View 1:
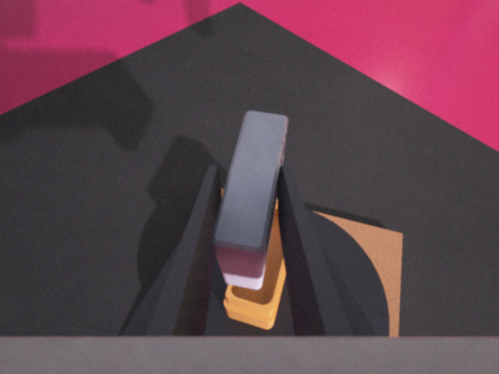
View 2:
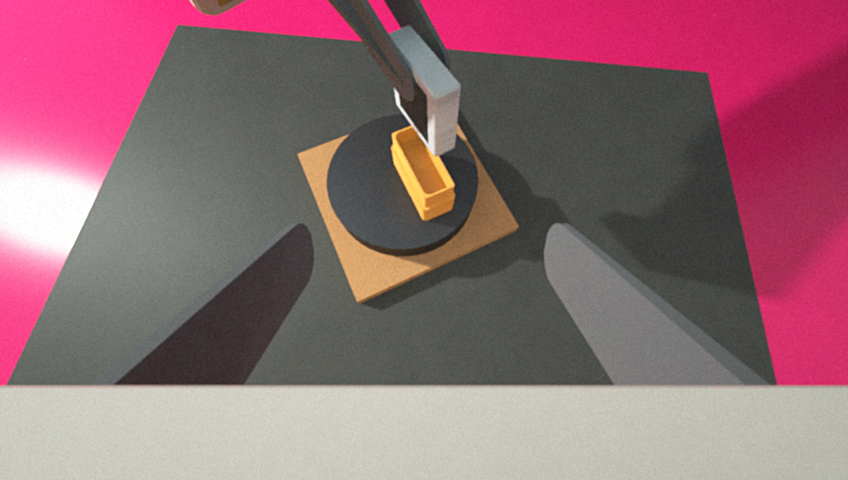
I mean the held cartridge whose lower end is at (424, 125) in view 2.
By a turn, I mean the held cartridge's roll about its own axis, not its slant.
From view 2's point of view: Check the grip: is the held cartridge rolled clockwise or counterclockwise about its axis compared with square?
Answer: Clockwise
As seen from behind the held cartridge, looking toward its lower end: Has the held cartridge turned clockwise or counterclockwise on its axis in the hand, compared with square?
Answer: Clockwise
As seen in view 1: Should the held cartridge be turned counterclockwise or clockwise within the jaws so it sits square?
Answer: Counterclockwise
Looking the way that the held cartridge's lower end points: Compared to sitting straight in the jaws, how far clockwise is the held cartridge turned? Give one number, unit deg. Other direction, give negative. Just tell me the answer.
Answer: 11.3
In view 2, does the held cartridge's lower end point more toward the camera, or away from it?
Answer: Away
